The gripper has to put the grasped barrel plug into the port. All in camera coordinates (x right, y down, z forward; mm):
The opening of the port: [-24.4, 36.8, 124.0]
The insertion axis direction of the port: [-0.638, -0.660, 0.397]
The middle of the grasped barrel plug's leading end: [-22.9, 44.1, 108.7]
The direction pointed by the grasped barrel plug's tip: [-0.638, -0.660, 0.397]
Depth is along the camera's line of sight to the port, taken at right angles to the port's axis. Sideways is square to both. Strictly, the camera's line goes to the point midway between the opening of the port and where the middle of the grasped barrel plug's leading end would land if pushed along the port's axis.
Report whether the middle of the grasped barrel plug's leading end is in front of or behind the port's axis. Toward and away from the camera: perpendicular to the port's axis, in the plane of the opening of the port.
in front
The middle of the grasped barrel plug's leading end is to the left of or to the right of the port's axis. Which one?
left
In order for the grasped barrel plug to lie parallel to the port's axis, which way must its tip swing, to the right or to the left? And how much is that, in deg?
0°
